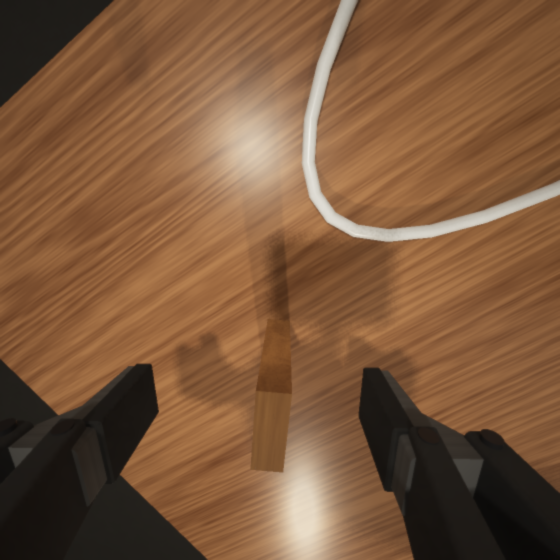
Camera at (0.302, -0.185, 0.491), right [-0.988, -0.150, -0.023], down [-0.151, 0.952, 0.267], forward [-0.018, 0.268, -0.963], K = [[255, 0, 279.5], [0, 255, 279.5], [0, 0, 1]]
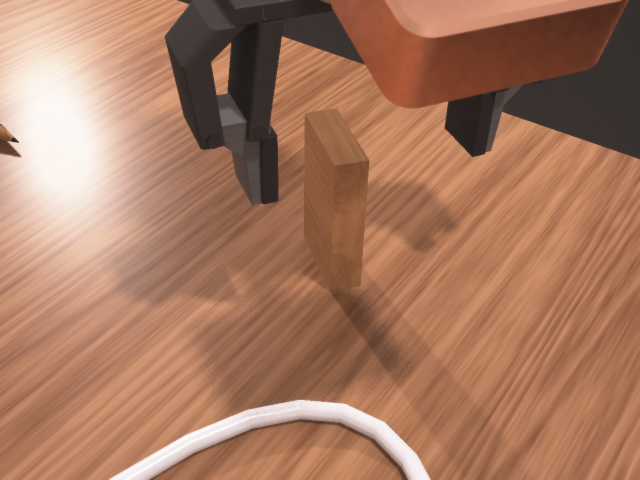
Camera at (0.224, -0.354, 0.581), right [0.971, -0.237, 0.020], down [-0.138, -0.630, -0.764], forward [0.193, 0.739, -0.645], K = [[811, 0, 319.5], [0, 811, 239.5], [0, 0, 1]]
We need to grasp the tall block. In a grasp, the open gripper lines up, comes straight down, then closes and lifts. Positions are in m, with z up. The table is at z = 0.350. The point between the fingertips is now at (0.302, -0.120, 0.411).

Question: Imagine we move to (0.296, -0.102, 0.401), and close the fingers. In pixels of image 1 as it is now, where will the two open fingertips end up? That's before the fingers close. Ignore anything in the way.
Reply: (181, 409) and (359, 413)

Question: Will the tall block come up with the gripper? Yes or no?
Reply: Yes
